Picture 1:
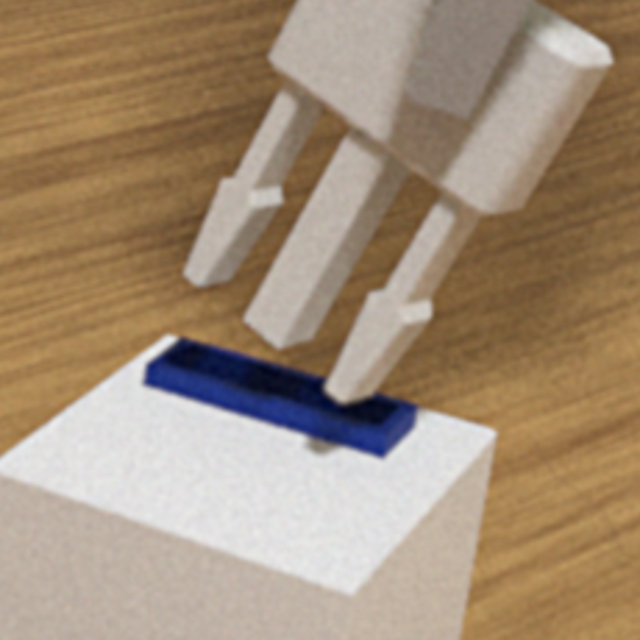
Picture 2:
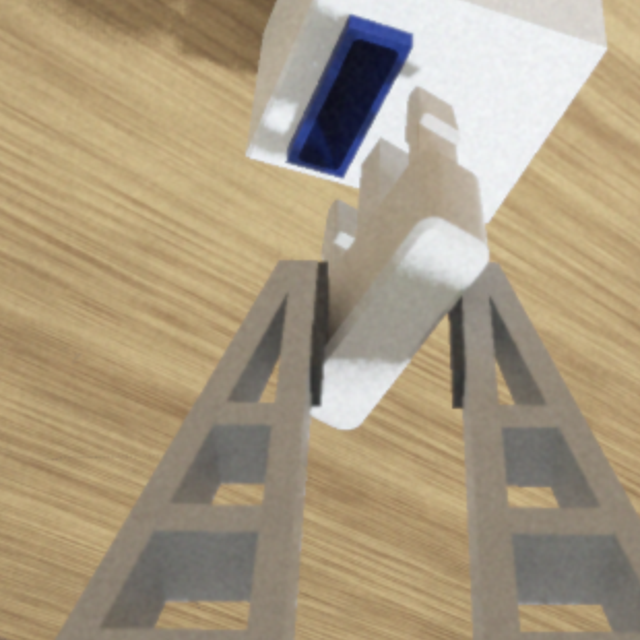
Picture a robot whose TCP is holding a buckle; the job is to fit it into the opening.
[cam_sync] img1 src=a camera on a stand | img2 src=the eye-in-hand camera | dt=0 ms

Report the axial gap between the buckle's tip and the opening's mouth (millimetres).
10 mm
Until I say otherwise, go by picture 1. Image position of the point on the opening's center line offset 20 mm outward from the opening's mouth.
(298, 235)
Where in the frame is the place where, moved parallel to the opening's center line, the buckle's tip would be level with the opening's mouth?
(266, 408)
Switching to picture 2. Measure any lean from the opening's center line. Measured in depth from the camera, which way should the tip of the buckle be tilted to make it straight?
Toward the camera
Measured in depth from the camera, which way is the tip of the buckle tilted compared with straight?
Away from the camera
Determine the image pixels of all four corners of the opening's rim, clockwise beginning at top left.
(355, 37), (400, 51), (338, 171), (296, 159)
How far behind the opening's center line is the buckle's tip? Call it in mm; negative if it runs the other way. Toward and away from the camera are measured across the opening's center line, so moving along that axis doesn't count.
1
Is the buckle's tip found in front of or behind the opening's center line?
behind
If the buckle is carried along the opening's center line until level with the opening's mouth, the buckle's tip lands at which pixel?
(391, 114)
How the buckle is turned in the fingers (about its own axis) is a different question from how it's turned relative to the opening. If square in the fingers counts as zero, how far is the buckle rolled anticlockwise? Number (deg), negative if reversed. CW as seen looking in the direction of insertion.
-31.9
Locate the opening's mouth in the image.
(346, 108)
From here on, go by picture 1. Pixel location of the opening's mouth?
(279, 383)
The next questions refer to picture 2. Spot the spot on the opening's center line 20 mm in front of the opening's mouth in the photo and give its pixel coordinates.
(338, 201)
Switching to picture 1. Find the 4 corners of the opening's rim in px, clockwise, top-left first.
(160, 362), (186, 342), (403, 405), (379, 428)
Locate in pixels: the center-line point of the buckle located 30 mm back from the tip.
(398, 118)
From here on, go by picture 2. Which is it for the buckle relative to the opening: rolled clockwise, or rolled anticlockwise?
clockwise
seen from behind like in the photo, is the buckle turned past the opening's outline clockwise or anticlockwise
clockwise
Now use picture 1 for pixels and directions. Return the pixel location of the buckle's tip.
(275, 332)
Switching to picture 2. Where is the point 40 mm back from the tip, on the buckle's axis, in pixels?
(387, 298)
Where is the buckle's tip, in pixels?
(389, 160)
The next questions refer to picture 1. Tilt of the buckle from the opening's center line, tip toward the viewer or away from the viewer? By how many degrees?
away, 1.7°
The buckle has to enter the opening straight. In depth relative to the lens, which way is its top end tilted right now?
Toward the lens
